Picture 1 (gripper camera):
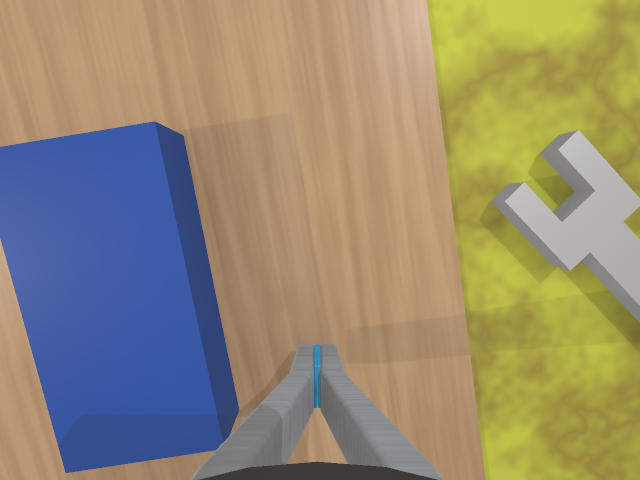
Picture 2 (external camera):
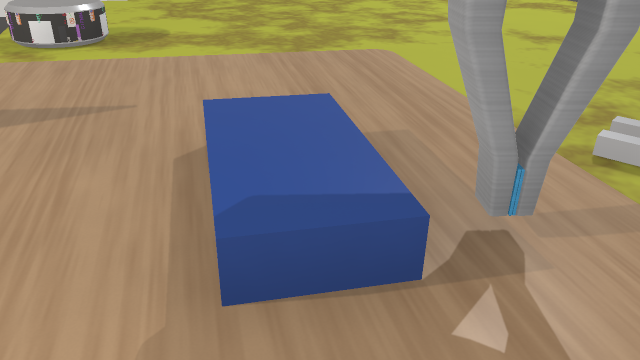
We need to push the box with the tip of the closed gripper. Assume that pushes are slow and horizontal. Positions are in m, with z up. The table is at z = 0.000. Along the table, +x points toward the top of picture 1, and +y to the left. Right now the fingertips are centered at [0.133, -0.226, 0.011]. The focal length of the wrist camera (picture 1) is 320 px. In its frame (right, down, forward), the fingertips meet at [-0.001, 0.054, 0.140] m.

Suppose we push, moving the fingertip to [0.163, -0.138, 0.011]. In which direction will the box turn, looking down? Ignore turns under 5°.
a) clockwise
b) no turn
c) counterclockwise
a
